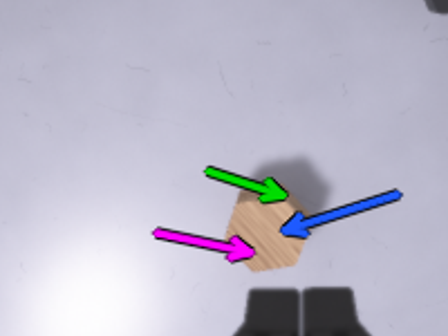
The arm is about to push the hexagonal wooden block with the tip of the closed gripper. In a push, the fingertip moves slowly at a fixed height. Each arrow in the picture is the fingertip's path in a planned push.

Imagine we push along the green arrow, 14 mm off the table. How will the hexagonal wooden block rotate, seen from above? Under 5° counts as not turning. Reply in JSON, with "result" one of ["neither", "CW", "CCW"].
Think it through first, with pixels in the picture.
The push goes from (208, 171) to (282, 195).
In the picture, it goes mostly right.
The center of mass is at (267, 227).
The push's line passes above the center of mass.
Pushing right, above the center of mass, turns it clockwise.
Answer: {"result": "CW"}
